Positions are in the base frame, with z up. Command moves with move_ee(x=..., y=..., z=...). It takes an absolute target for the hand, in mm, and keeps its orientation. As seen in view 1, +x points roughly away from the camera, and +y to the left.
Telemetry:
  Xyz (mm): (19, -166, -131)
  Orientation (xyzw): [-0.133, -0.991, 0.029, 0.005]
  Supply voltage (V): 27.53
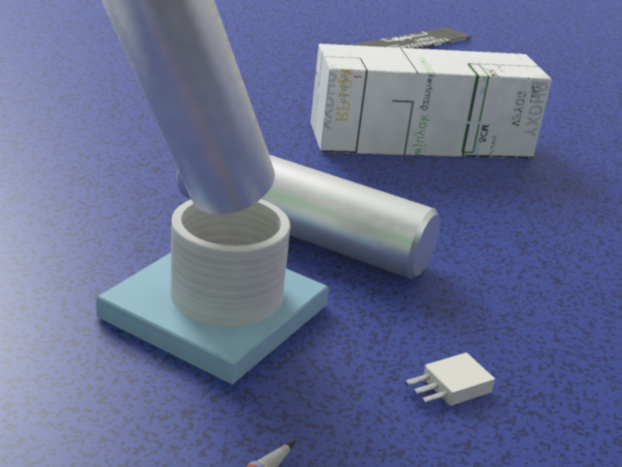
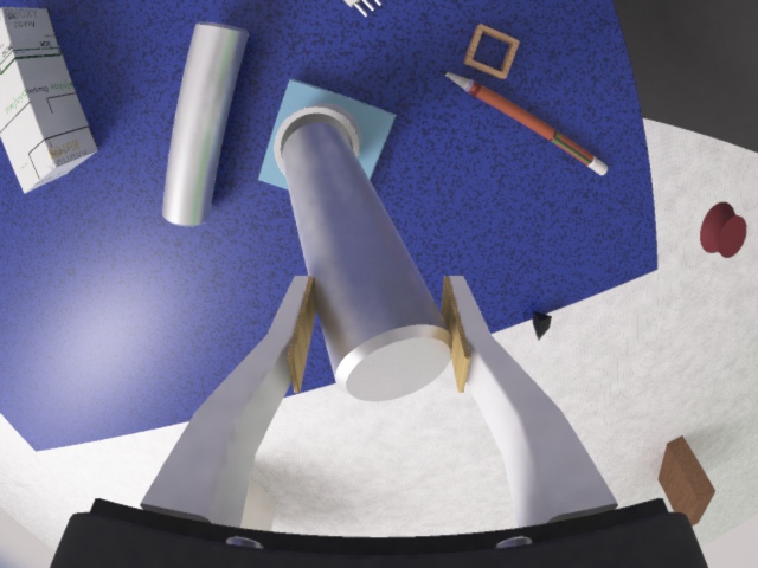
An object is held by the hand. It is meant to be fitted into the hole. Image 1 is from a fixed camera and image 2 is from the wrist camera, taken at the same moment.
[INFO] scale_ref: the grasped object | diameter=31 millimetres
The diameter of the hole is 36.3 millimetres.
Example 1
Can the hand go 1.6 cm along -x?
move_ee(x=3, y=-166, z=-131)
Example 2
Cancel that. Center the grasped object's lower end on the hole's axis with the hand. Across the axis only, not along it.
move_ee(x=21, y=-166, z=-131)
